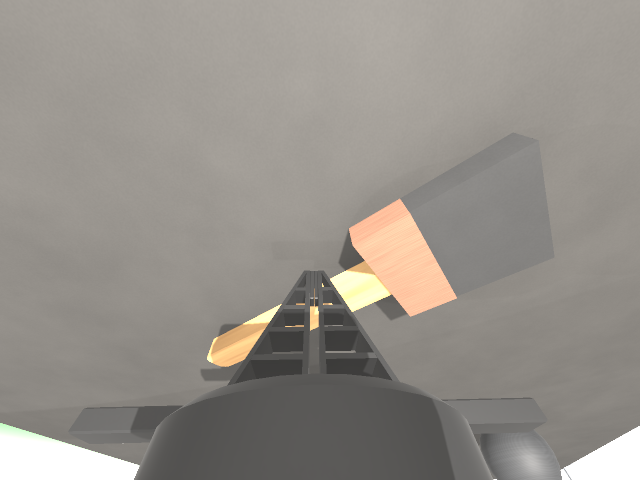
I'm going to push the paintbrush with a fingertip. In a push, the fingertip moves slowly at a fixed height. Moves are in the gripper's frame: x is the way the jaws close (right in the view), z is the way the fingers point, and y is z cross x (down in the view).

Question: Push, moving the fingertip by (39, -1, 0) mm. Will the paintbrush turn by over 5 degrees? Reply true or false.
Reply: false

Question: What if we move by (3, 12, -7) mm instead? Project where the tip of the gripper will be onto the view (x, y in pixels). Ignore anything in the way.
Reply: (319, 301)

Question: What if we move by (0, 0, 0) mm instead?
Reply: (314, 274)

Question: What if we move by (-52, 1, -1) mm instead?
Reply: (209, 279)
